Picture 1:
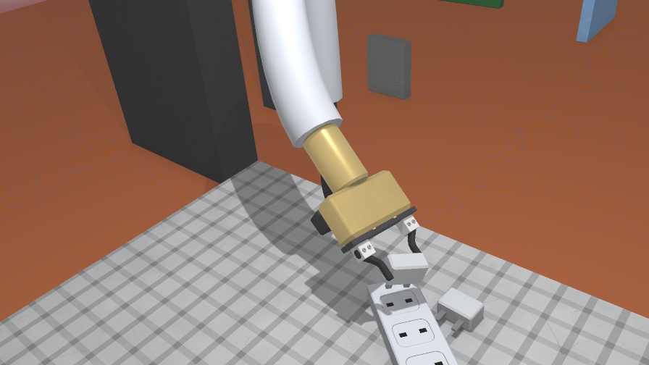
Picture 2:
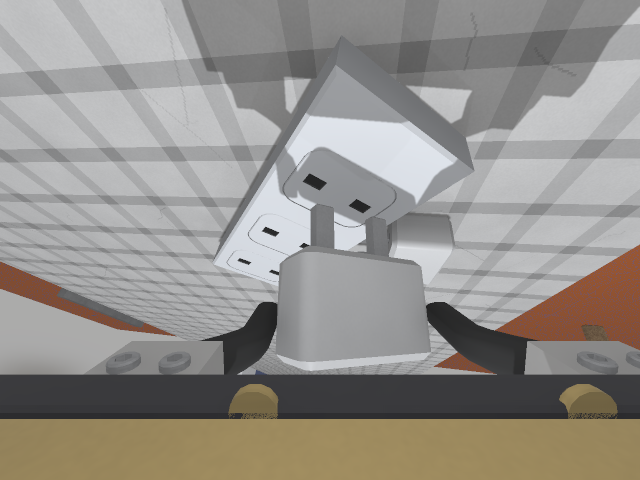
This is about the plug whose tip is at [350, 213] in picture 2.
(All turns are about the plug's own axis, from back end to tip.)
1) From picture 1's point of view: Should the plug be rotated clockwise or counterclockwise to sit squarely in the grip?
counterclockwise
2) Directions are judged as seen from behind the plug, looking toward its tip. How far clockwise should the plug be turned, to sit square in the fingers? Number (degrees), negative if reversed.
-29
